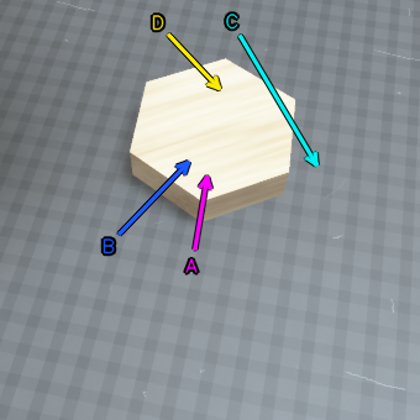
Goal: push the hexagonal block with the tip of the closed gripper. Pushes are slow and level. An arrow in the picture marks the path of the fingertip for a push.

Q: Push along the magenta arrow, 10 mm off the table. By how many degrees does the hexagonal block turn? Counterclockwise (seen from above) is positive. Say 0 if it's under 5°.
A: 0
